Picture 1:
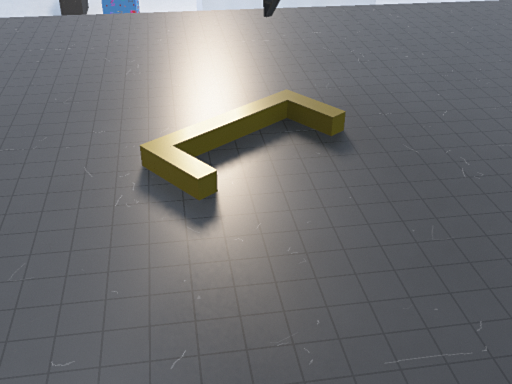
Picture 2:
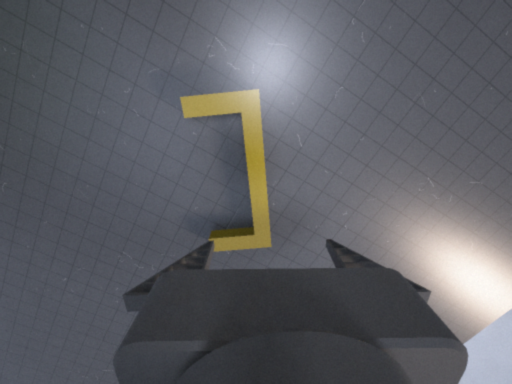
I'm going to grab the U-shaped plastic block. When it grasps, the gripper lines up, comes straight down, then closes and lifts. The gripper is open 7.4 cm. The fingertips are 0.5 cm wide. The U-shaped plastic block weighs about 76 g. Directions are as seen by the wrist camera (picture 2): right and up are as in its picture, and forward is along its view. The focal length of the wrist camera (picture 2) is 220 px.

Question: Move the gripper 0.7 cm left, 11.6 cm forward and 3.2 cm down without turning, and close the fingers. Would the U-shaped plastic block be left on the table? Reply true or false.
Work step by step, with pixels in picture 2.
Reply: Open fingertips: (226, 247) and (288, 247)
Their height above the table: 1.0 cm
Way in: a finger hits the U-shaped plastic block at (223, 250).
Answer: true
